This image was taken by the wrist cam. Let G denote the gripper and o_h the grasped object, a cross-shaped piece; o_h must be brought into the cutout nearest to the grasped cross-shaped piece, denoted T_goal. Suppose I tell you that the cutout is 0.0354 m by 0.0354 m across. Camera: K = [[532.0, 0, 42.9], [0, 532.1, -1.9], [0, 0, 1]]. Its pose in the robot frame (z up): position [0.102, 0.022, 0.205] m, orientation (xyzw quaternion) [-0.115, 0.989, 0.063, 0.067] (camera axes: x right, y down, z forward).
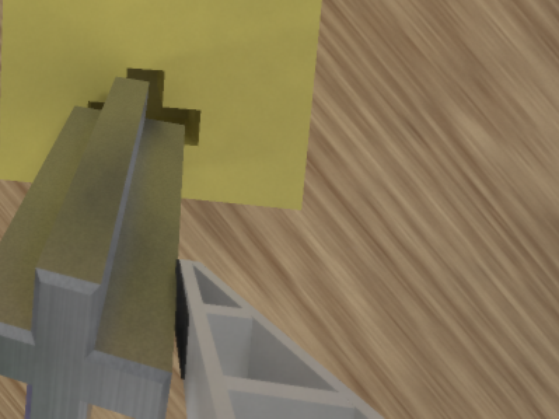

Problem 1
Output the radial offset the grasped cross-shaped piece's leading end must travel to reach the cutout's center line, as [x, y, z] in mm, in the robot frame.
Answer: [-4.8, -1.0, 0.0]
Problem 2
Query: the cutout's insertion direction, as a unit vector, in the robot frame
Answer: [0.00, 0.00, -1.00]
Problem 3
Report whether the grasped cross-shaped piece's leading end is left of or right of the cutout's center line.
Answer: left
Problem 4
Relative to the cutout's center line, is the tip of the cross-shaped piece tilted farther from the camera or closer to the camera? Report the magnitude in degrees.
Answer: 5.2 deg closer
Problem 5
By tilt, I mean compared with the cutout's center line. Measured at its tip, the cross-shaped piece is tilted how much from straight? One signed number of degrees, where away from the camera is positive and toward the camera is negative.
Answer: -5.2°
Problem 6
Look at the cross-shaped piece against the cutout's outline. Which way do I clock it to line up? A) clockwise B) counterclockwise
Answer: B
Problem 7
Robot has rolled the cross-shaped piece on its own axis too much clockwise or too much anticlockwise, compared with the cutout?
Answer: clockwise
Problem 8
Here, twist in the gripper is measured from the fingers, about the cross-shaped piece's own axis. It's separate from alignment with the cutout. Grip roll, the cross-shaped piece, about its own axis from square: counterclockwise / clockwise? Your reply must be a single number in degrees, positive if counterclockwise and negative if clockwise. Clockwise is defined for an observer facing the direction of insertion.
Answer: -2.7
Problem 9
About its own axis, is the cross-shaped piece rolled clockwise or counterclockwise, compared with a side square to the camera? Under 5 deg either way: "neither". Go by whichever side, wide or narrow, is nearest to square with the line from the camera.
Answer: counterclockwise
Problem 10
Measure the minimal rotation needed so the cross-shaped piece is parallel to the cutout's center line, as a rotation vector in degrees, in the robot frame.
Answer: [7, -6, 0]
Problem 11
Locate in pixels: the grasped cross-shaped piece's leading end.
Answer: [127, 128]
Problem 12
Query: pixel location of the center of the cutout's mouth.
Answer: [142, 123]
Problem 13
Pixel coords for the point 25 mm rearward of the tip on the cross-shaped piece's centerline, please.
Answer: [115, 169]
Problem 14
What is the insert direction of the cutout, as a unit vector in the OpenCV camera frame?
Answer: [0.15, -0.11, 0.98]
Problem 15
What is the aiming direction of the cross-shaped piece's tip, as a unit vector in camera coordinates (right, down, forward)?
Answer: [0.27, -0.21, 0.94]
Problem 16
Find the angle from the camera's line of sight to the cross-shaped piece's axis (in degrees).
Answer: 26.5
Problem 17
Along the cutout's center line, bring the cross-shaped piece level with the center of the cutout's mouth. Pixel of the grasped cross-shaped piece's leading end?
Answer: [127, 122]
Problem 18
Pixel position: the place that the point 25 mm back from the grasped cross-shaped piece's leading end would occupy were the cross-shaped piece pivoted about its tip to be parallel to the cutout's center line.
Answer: [128, 161]
